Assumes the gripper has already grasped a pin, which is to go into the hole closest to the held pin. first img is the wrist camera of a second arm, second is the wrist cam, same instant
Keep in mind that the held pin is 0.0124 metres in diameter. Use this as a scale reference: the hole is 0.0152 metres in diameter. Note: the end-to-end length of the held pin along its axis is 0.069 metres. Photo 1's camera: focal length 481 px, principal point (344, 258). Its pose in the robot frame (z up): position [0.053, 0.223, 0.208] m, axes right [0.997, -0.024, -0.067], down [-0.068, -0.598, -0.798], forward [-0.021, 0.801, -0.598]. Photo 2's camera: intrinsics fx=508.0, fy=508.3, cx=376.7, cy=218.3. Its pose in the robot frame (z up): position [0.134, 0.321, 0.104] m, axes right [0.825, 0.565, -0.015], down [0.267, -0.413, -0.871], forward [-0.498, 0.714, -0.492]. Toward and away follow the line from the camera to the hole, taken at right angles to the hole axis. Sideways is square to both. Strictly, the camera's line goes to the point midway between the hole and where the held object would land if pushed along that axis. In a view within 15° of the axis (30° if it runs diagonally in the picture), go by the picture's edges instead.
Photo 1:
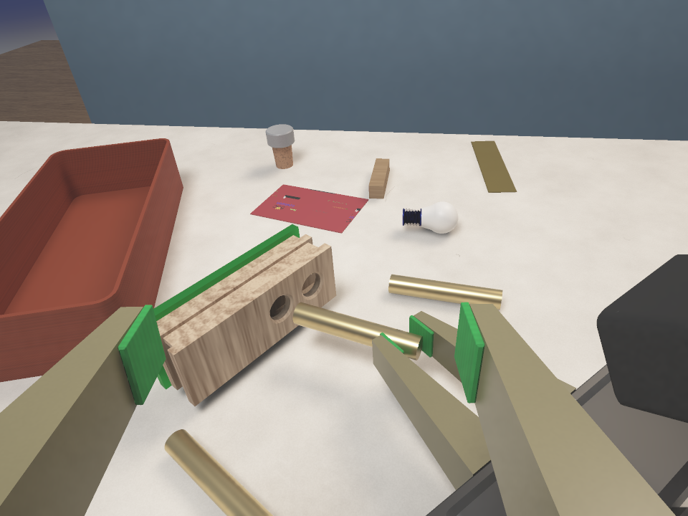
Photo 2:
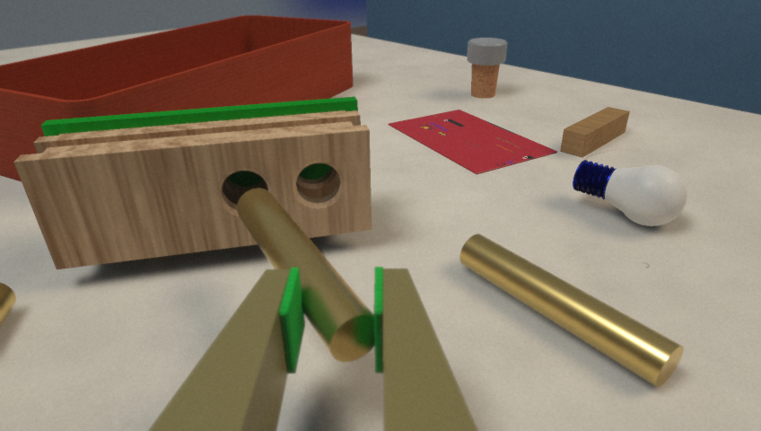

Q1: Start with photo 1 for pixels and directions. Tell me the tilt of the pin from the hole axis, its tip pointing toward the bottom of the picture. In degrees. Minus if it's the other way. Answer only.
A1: 14

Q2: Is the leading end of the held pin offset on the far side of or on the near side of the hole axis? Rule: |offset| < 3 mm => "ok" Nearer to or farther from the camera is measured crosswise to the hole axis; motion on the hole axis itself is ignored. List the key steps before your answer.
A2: Photo 1: tip at (298, 313), hole at (281, 308)
Photo 2: tip at (256, 206), hole at (245, 193)
Let g be the gap along the axis, d the offset away from photo 1's camera, and s the offset downward in photo 1
s ≈ -2.7 mm
In photo 1 it looks 9.0 mm out along the axis: 0.79 g + 0.61 d = 9.0
In photo 2 it looks 3.5 mm across the axis (right is positive): 0.66 d - 0.75 s = 3.5
Solving: g = 9.7 mm, d = 2.2 mm
=> ok

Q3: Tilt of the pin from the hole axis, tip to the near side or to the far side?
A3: Near side

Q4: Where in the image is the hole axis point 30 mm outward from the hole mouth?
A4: (320, 332)

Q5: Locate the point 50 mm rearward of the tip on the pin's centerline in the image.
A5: (384, 338)

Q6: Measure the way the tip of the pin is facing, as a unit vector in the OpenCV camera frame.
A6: [-0.91, -0.21, 0.37]

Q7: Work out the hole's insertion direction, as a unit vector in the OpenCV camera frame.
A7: [-0.75, -0.36, 0.56]

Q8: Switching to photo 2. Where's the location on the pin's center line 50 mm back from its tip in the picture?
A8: (320, 291)

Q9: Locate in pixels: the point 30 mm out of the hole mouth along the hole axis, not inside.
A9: (244, 239)

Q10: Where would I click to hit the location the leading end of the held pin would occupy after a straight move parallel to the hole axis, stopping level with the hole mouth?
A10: (255, 192)

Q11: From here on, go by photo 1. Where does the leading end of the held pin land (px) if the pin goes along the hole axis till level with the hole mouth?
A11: (286, 305)
